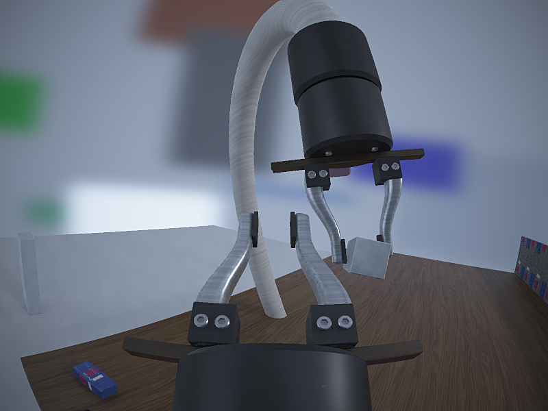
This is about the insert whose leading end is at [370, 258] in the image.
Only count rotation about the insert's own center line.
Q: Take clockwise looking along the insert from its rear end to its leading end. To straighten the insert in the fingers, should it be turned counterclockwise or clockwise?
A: clockwise
